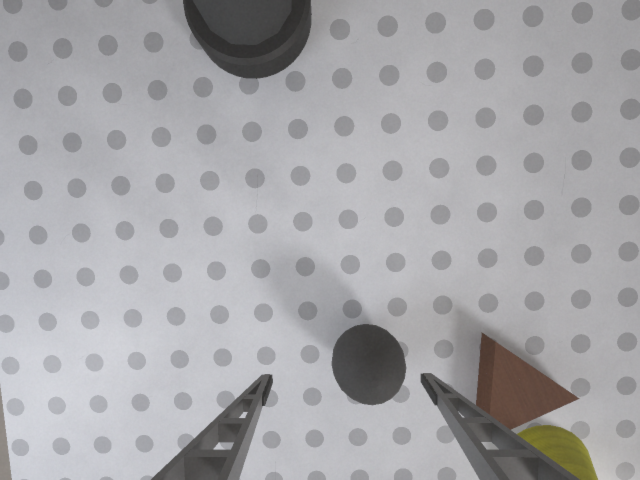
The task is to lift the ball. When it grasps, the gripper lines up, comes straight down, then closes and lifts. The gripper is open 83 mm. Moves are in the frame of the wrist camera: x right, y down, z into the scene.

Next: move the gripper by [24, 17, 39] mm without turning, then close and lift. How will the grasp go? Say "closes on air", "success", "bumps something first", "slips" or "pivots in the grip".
success

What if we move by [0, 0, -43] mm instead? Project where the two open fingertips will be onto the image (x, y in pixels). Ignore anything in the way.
[253, 434] and [461, 434]

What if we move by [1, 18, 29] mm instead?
[281, 382] and [404, 381]

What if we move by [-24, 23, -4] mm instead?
[228, 425] and [380, 424]

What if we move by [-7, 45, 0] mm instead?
[260, 457] and [407, 457]
